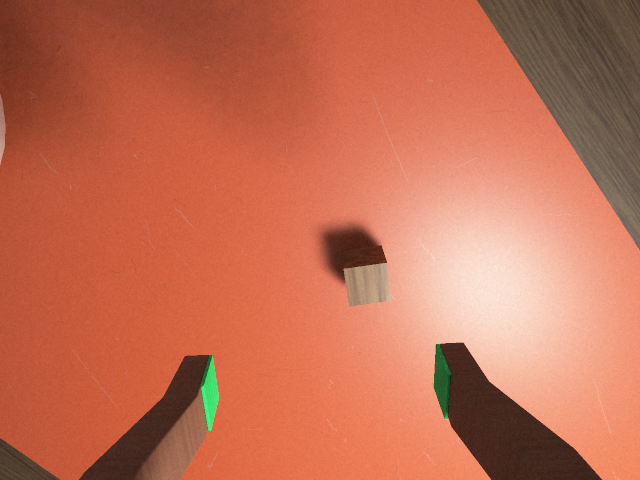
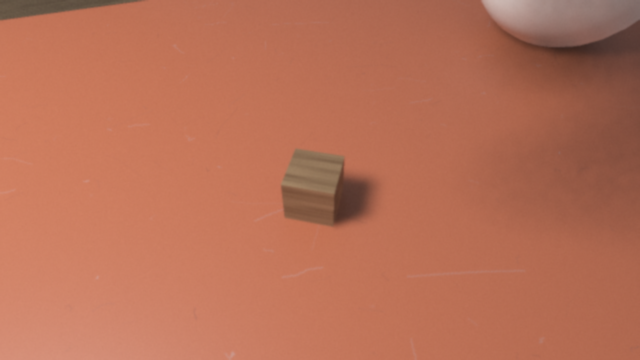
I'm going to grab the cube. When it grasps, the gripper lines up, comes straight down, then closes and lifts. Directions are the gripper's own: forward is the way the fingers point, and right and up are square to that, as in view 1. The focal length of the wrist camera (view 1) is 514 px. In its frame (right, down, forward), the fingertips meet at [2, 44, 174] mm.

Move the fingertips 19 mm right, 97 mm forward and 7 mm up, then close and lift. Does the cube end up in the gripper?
No.
